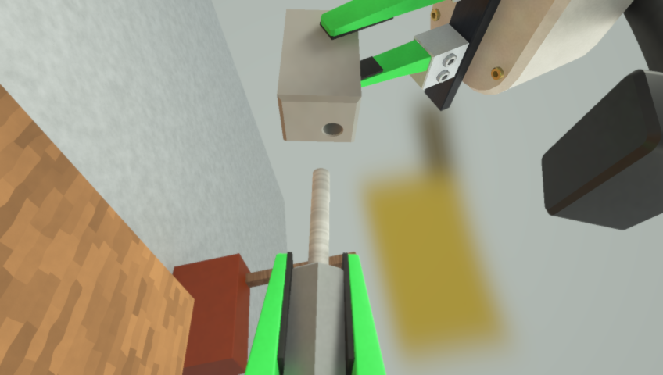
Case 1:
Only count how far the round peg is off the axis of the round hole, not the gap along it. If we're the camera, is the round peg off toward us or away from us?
toward us

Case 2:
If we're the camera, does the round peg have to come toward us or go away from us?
away from us

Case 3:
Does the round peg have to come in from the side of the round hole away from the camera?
No

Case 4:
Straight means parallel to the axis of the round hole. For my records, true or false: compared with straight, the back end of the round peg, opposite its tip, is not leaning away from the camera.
True

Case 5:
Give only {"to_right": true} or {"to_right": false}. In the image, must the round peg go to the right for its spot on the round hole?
{"to_right": true}

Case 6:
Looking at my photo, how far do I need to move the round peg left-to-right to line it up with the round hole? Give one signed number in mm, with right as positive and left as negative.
+3.0 mm

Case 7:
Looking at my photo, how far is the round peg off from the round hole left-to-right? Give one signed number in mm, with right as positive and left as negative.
-3.0 mm
